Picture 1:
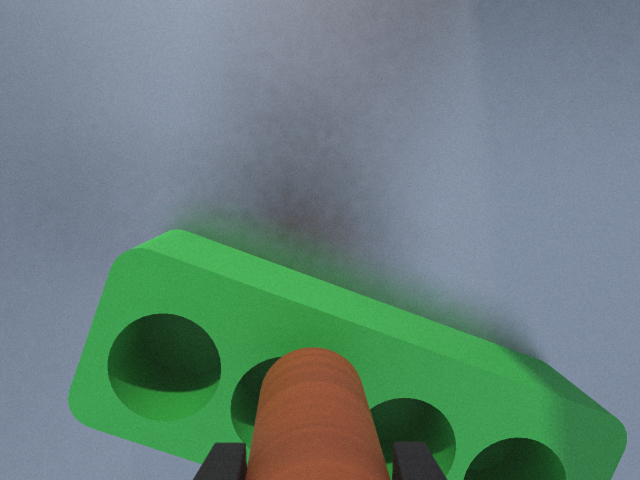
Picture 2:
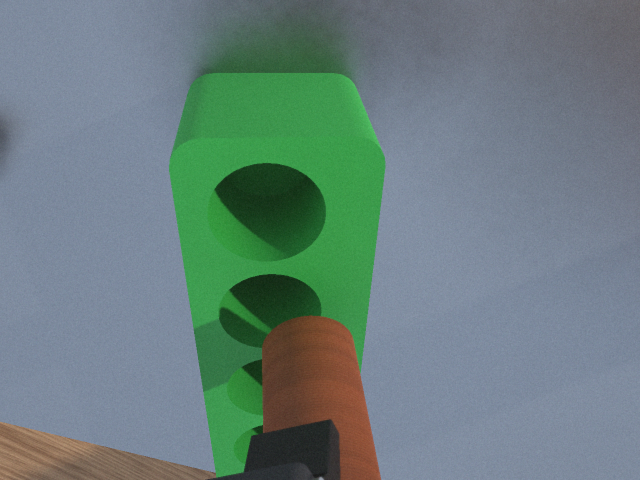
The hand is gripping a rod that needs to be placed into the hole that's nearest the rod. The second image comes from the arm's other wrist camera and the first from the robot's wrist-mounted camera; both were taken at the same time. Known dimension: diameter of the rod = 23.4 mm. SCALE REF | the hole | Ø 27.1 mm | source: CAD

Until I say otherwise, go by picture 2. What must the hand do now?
Shift the rod 9.1 mm to the left and 3.5 mm toward the viewer. Then push it straight in.
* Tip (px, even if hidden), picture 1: [311, 393]
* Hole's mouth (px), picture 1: [285, 409]
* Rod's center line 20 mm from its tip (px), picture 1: [314, 437]
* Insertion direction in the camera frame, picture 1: [-0.04, -0.13, 0.99]
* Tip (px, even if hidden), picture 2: [307, 342]
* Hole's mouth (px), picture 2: [270, 313]
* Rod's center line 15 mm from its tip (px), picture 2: [312, 390]
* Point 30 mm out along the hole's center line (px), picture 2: [273, 410]
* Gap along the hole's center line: 8.2 mm
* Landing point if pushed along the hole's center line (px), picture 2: [305, 320]
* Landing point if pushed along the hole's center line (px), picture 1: [311, 379]
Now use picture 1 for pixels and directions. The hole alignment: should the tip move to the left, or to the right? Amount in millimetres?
6.1 mm left
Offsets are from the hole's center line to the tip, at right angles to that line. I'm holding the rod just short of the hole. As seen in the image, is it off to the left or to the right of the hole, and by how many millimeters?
To the right, 6.1 mm
